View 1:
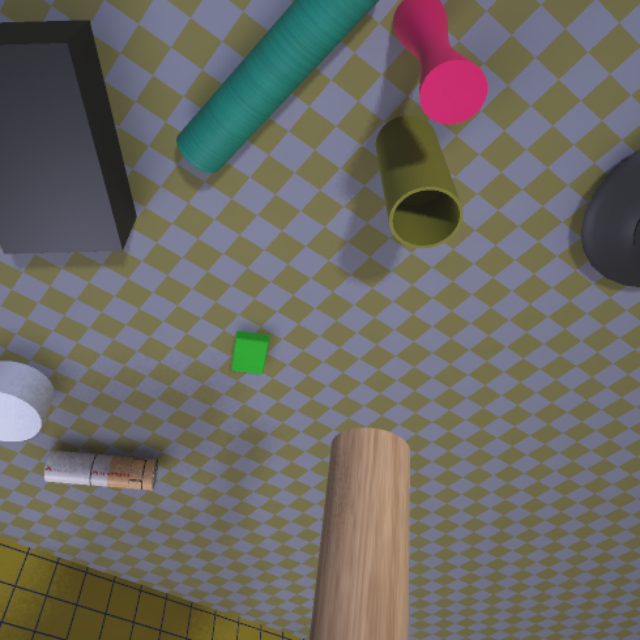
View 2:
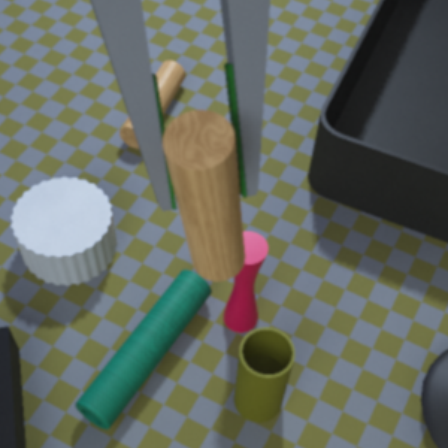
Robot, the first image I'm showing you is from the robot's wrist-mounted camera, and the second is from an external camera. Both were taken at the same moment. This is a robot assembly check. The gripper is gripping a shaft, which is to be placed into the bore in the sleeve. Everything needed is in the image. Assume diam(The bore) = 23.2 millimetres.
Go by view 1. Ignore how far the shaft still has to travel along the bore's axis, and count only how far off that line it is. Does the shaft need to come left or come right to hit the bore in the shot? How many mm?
Right, 26.3 mm
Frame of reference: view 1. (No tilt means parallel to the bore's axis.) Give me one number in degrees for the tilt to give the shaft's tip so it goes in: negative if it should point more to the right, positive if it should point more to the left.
+8.3°
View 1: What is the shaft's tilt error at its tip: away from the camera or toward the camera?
The tip is off by 5.0° toward the camera.
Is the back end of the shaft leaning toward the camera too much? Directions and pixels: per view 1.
No
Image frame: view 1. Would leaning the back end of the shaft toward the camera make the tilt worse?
No
